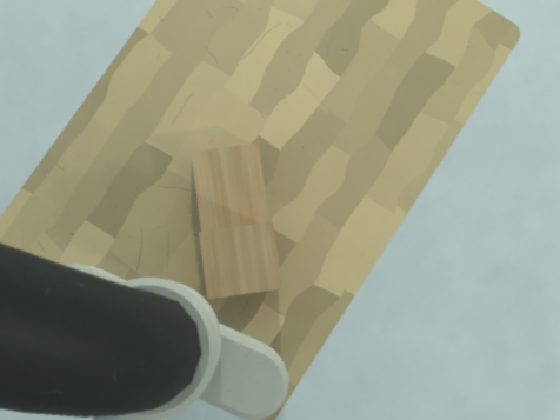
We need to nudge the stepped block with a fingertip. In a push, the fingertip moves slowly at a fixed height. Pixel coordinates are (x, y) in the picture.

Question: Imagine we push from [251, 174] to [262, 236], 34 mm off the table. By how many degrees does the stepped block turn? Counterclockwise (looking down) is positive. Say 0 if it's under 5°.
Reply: -16
